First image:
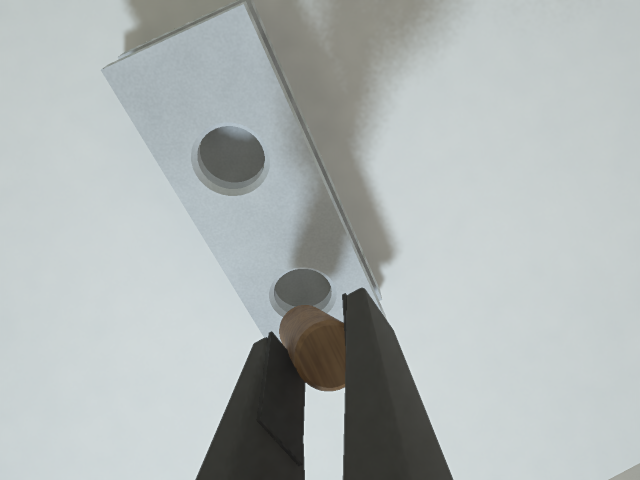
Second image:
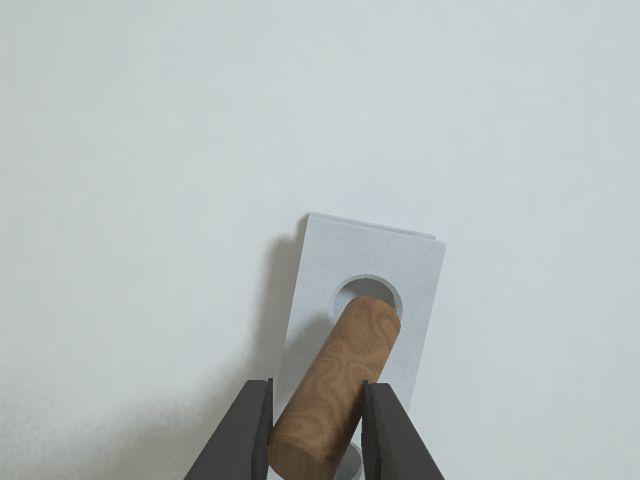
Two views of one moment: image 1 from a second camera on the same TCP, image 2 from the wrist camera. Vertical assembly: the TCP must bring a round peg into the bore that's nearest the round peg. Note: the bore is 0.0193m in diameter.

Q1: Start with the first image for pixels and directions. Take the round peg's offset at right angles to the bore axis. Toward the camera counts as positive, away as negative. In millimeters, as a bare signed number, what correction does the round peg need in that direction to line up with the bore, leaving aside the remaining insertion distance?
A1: 3
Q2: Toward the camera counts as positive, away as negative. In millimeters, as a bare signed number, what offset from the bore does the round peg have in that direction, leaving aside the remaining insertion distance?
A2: -3
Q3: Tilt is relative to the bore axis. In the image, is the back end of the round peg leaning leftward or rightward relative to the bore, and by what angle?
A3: Rightward, 7°
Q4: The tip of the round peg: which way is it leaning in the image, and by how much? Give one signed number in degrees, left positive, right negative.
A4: 7°
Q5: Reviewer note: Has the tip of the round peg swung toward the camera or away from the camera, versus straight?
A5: The tip has swung 33° away from the camera.
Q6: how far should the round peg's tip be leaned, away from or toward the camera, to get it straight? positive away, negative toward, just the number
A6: -33°
